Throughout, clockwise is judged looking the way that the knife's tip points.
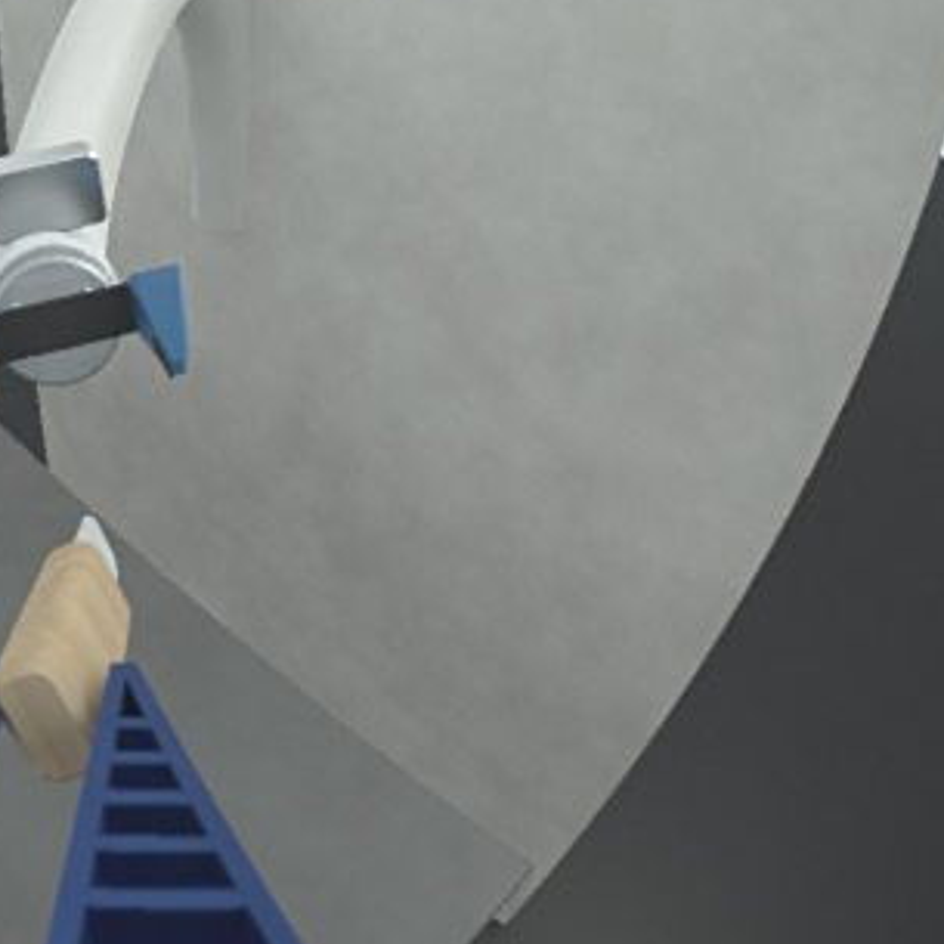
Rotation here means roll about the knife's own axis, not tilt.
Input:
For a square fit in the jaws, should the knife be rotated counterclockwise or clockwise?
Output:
Clockwise
